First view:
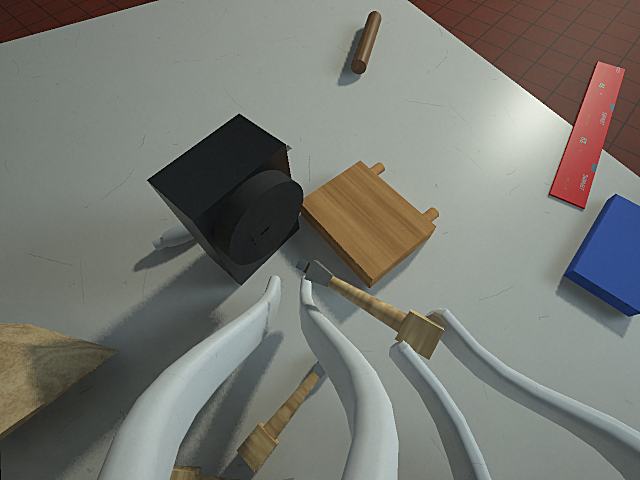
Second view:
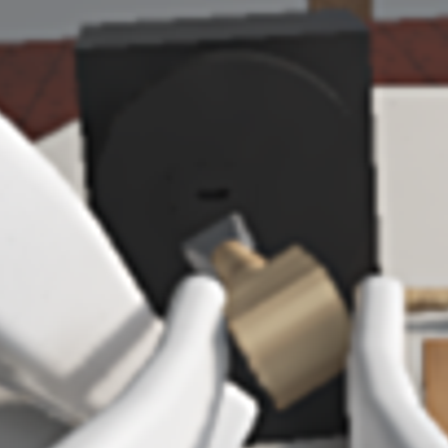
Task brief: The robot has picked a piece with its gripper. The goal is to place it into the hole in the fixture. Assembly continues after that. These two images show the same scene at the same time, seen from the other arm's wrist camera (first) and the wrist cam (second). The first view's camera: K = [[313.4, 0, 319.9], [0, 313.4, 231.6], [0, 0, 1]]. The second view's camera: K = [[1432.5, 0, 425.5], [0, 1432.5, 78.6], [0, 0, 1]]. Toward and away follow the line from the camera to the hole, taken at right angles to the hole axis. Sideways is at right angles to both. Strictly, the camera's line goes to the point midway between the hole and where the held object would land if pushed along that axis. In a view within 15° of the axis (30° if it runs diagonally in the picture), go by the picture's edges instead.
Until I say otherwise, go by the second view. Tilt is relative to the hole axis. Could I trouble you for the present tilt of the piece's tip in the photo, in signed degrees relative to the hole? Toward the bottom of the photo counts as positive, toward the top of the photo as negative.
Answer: +5°
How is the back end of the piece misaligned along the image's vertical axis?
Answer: Tilted up
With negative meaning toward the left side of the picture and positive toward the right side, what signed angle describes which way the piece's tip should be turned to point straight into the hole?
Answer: +7°
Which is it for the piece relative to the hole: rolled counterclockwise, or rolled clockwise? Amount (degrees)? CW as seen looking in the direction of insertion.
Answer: Unclear from this view: probably between 0° and 37° counterclockwise. I'd look again from closer, or from another side.
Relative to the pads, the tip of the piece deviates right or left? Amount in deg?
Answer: 18° left
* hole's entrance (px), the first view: x=265, y=230
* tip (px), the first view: x=298, y=262
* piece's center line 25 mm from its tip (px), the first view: x=347, y=291
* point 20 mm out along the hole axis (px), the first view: x=297, y=256
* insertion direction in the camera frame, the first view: [-0.75, -0.57, 0.33]
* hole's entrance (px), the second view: x=213, y=195
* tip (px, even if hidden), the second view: x=209, y=235
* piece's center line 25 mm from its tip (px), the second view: x=239, y=269
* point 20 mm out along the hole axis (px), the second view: x=218, y=227
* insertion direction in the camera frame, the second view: [-0.18, -0.17, 0.97]
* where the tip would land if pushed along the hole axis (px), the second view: x=205, y=199
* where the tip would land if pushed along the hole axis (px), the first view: x=263, y=233
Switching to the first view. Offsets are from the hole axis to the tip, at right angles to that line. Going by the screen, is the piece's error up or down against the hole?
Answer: The error is down on the screen.
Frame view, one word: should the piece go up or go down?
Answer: up
